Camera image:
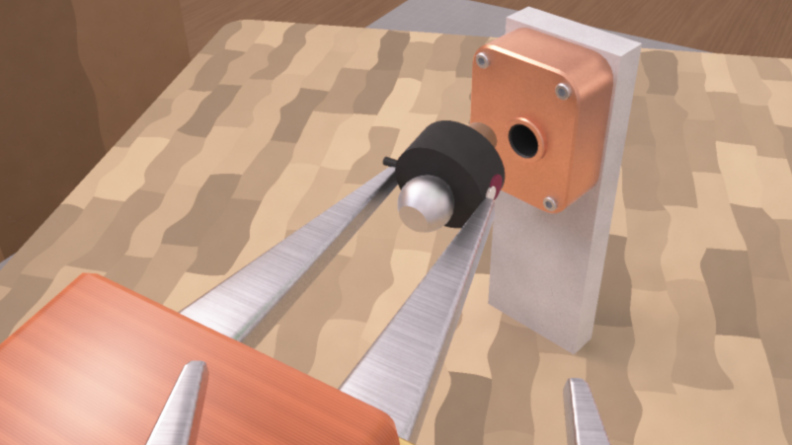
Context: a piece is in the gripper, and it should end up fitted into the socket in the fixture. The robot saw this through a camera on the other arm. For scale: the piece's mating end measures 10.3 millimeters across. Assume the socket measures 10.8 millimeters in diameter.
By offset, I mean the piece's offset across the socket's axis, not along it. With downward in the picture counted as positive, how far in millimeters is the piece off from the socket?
-8.0 mm

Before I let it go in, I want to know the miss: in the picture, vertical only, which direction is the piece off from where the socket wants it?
Up

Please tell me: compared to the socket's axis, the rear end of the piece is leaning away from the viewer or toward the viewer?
toward

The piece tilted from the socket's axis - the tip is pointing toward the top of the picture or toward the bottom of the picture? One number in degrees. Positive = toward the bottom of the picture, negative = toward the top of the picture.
-14

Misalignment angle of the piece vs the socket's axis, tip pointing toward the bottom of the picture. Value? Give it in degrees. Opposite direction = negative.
-14

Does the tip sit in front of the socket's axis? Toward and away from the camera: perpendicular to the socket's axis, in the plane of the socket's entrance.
yes

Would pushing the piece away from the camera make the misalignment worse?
No
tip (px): [482, 136]
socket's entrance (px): [523, 141]
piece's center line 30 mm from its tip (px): [431, 197]
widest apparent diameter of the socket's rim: 34 px
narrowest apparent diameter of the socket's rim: 24 px
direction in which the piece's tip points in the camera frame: [0.51, -0.62, 0.60]
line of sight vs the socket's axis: 45°
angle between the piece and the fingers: 0°
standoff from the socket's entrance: 21.9 mm
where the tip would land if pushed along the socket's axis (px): [526, 109]
